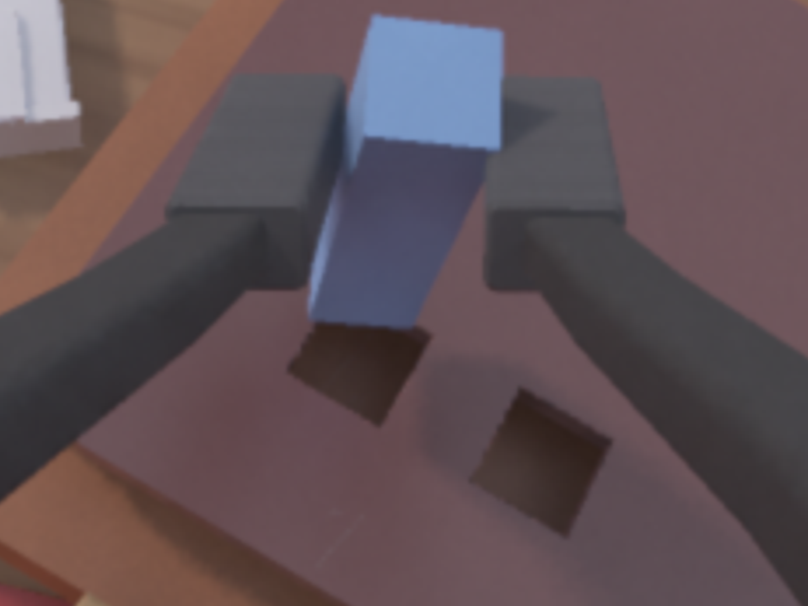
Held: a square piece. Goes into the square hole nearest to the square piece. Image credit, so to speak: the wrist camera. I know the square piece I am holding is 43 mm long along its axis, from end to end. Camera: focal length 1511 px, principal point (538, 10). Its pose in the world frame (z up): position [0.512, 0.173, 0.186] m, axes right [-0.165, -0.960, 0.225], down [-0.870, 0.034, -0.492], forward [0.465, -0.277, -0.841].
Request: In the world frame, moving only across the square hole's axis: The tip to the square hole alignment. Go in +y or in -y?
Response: -y
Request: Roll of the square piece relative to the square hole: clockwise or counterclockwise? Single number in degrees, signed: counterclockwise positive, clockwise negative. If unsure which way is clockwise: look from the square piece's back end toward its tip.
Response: 27
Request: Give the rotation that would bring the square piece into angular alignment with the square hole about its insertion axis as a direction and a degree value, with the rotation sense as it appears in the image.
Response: clockwise 27 deg
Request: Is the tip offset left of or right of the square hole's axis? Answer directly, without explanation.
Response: left
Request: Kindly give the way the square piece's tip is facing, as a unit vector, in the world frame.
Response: [0.00, 0.00, -1.00]
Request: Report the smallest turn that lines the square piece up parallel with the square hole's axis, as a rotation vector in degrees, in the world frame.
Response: [0, 0, 0]
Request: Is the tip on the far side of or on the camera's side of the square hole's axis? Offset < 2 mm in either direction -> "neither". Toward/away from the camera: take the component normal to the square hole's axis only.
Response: far side
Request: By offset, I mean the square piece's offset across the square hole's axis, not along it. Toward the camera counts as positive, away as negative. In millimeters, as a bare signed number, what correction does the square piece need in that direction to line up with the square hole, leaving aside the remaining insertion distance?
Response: 3.6
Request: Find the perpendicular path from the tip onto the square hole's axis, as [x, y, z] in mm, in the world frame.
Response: [-4.4, -0.7, 0.0]
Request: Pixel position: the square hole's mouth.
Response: (360, 353)
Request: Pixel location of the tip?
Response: (363, 274)
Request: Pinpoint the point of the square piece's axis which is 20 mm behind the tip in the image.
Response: (392, 196)
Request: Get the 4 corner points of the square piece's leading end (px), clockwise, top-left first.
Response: (316, 222), (416, 231), (412, 328), (308, 320)
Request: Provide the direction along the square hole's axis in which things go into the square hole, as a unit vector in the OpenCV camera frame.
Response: [-0.22, 0.49, 0.84]
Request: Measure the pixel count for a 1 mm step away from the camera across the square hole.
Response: 9.3
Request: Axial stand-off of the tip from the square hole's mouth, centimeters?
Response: 1.19 cm
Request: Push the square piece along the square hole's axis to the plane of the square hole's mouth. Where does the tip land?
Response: (349, 313)
